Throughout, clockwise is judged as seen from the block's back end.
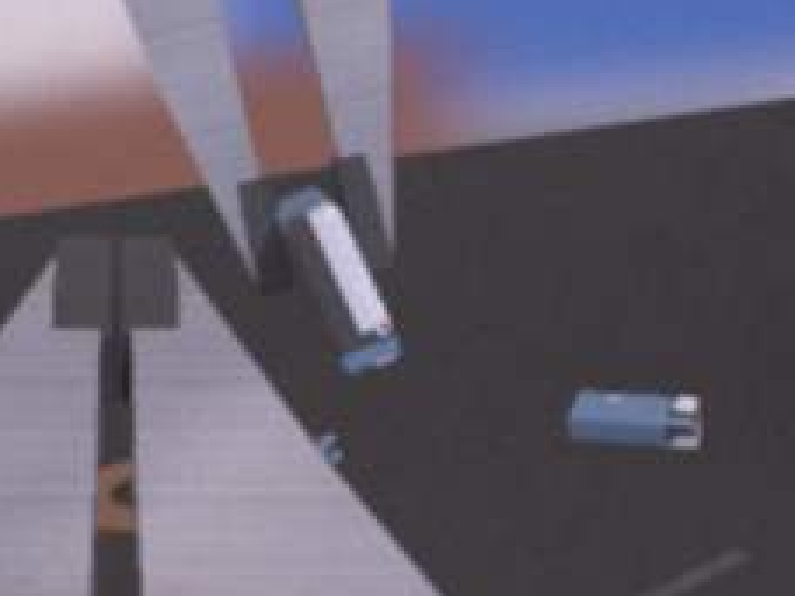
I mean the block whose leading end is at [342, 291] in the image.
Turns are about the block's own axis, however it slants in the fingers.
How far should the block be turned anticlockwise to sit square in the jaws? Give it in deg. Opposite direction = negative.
10

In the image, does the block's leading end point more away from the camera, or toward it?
Toward
